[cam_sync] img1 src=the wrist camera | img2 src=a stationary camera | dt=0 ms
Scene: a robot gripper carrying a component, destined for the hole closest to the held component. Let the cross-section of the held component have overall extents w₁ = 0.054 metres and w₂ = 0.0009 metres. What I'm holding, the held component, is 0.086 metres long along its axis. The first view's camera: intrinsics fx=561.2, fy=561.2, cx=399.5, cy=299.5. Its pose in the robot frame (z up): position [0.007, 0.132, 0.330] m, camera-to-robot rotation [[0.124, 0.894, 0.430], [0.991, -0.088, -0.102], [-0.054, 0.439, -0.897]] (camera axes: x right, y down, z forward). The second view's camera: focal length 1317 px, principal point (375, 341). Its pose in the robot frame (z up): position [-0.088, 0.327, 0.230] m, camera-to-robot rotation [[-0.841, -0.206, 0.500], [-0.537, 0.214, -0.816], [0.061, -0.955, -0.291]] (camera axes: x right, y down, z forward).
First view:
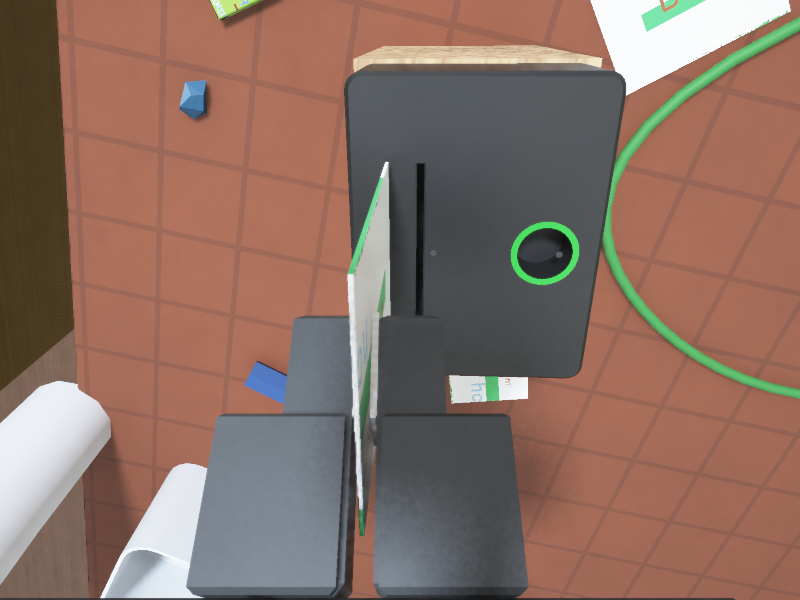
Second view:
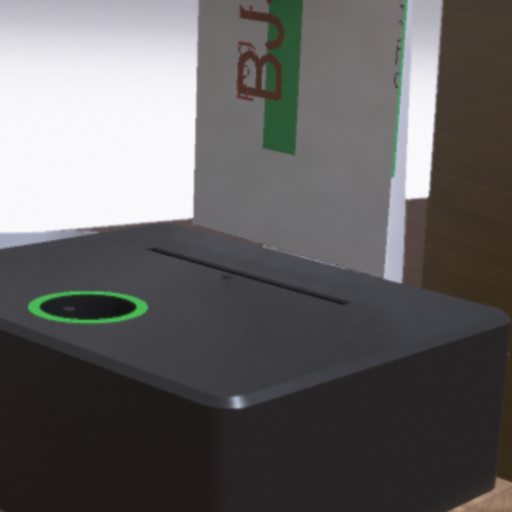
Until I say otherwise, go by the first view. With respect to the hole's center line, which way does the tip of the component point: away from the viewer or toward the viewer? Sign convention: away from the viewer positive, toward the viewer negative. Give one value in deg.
+1
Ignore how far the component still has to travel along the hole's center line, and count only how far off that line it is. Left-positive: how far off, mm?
10 mm
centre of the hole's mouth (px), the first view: (419, 252)
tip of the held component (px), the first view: (388, 250)
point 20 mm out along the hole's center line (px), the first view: (418, 277)
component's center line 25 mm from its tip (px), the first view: (382, 281)
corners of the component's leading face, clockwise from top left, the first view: (385, 166), (388, 166), (390, 323), (387, 323)
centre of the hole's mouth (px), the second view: (242, 274)
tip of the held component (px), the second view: (283, 250)
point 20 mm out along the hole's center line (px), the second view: (245, 176)
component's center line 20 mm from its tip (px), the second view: (288, 153)
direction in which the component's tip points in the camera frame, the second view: [-0.07, 0.95, 0.31]
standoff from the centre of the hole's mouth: 4 mm
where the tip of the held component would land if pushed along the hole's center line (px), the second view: (283, 269)
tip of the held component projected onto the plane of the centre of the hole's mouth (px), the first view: (389, 245)
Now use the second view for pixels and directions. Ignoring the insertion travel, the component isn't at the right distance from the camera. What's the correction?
Bring it closer to the camera.
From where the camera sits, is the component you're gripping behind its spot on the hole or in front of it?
Behind
